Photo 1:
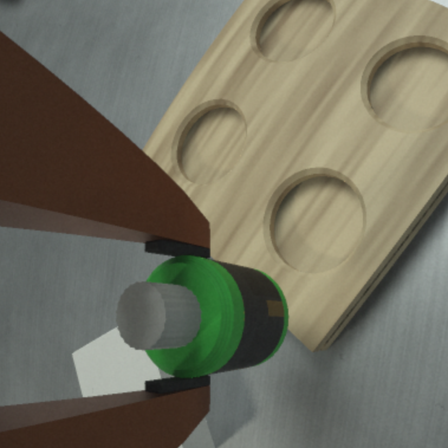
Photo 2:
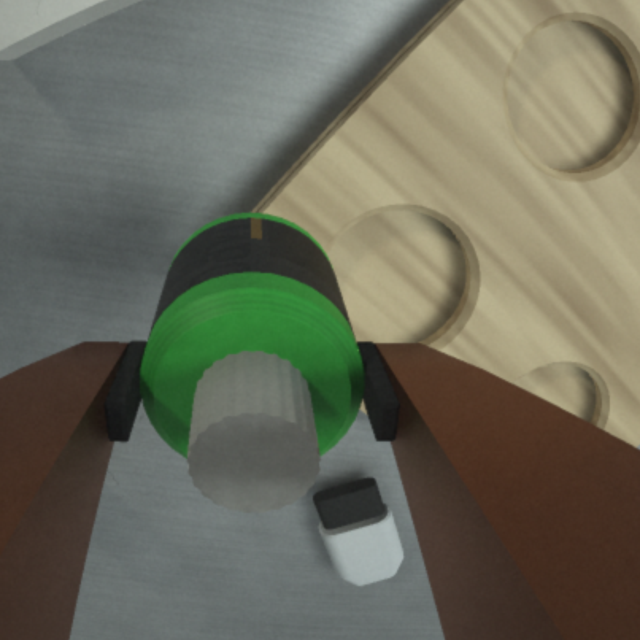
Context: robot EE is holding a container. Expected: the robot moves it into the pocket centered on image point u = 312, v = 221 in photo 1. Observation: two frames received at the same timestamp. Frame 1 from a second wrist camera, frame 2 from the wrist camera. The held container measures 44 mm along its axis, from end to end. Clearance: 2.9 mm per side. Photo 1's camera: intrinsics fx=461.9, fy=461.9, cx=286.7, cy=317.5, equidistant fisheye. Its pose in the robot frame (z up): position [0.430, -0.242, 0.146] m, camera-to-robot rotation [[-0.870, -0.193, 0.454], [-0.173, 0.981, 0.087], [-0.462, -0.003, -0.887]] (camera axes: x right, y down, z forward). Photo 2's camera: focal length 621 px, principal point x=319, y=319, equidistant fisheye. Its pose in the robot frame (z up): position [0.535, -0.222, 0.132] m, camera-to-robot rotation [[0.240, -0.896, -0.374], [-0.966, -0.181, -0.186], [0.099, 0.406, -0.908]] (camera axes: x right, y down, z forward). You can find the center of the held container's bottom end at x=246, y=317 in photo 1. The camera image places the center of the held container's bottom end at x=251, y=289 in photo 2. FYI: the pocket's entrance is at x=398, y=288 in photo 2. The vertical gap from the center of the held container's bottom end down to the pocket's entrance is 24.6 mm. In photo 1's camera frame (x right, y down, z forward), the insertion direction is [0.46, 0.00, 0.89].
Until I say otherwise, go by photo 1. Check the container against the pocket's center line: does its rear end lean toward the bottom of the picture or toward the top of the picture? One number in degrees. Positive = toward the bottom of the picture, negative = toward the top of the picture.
-1
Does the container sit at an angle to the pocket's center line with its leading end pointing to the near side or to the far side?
Far side
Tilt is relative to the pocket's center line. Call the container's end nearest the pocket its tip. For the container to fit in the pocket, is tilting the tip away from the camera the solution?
No
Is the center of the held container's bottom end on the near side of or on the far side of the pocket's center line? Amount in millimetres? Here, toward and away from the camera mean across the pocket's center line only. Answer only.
Far side, 1.4 mm
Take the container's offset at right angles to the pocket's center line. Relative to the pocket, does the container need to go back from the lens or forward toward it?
Forward toward the lens, 1.4 mm.
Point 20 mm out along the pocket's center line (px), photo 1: x=283, y=208
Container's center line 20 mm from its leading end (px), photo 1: x=206, y=316
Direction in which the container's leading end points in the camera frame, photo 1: [0.41, 0.01, 0.91]
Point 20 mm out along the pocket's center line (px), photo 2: x=421, y=328
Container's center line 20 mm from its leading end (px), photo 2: x=251, y=350
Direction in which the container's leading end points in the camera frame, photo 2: [-0.10, -0.46, 0.88]
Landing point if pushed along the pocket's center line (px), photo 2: x=251, y=245
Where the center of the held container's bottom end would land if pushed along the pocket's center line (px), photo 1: x=287, y=317
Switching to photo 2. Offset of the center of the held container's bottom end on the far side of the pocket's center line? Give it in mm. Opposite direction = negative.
-19.4
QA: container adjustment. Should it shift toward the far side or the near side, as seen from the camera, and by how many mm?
Far side, 19.4 mm
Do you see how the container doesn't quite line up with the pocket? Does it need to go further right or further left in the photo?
It needs to go further right.
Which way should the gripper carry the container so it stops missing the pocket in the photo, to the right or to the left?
It should carry it to the right.
